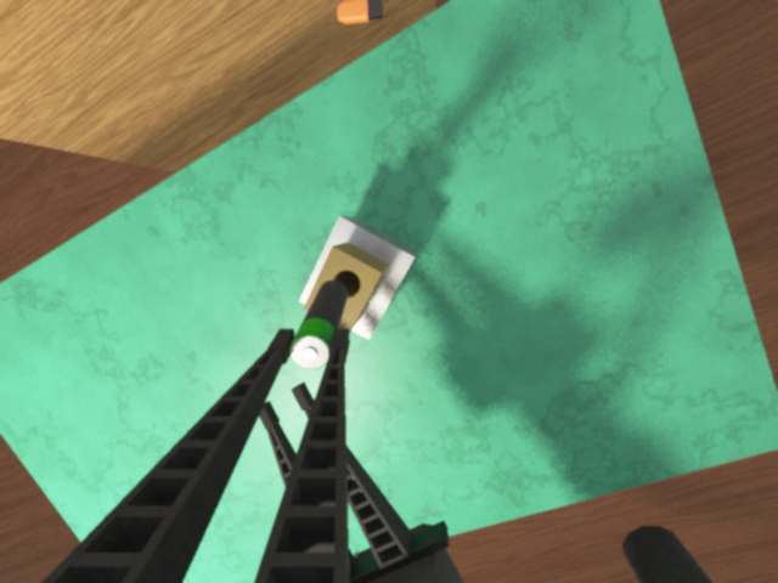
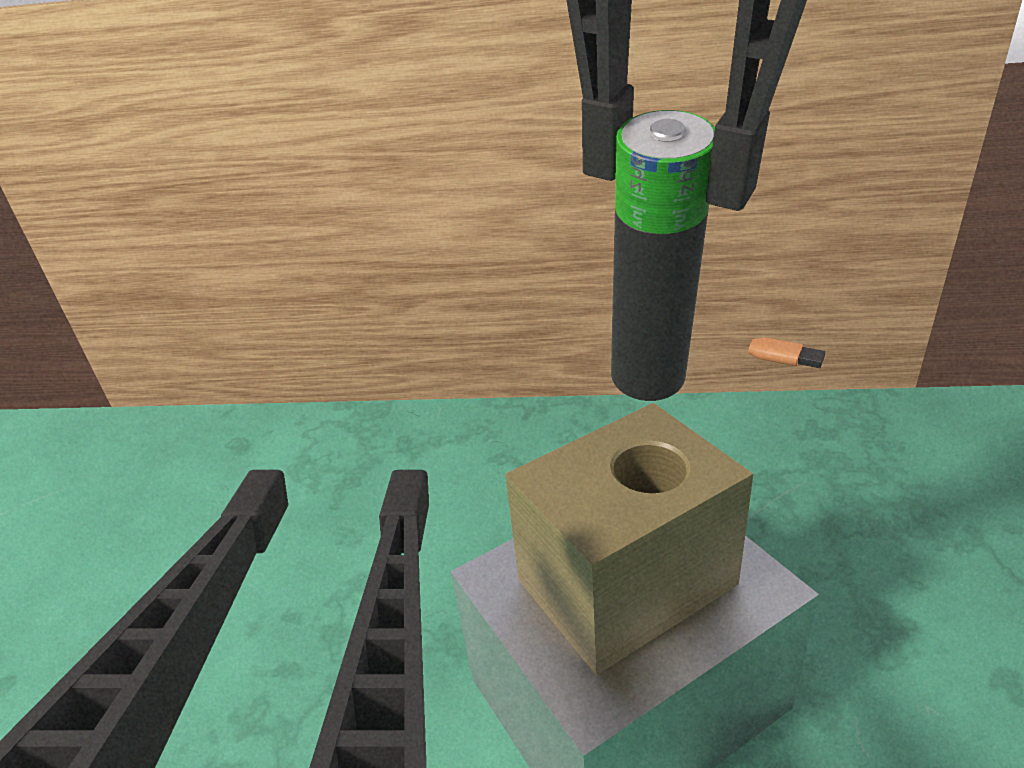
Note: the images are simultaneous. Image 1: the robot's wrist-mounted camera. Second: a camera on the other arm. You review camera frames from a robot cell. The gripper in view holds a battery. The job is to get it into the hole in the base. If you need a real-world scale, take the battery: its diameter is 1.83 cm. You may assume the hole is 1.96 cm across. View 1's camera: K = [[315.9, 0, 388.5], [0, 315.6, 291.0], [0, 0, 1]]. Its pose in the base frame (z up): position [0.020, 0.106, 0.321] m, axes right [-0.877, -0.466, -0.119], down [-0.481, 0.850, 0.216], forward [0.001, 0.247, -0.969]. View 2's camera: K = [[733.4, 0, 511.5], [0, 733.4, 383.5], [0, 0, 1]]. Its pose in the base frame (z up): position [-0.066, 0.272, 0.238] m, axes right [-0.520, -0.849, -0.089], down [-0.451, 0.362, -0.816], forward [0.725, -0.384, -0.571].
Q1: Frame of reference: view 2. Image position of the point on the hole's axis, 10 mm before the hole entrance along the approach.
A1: (650, 437)
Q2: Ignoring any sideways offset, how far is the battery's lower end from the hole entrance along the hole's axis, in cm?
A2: 3.01 cm
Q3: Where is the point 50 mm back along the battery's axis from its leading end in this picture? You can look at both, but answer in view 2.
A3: (661, 203)
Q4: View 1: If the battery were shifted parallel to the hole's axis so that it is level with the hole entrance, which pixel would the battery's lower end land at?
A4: (345, 284)
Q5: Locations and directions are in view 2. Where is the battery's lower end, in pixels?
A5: (648, 374)
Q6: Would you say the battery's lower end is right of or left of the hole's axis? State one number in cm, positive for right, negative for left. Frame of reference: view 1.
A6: -0.10
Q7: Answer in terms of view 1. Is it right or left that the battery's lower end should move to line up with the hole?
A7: right
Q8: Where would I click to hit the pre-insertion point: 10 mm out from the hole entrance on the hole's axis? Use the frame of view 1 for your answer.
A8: (343, 286)
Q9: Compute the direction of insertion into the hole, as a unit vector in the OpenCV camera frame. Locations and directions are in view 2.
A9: [0.09, 0.82, 0.57]
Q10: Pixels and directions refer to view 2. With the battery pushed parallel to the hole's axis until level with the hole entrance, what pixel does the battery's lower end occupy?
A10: (646, 465)
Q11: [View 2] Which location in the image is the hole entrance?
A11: (649, 465)
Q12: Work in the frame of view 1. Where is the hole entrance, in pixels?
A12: (346, 283)
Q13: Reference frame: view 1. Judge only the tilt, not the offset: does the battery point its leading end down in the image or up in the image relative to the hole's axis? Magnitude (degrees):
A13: up, 11.0 degrees
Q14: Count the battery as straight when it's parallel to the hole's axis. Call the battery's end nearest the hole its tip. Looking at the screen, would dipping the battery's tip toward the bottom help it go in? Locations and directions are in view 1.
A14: Yes
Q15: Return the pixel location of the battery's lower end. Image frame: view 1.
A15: (333, 293)
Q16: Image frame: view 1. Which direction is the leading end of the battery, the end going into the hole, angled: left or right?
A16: left
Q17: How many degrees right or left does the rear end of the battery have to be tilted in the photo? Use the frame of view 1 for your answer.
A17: 6.7° left.
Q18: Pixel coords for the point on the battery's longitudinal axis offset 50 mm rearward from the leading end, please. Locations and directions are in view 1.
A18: (316, 335)
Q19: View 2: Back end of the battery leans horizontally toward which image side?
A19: Right
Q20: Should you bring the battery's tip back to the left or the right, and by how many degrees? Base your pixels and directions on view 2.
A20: The right, 2.3°
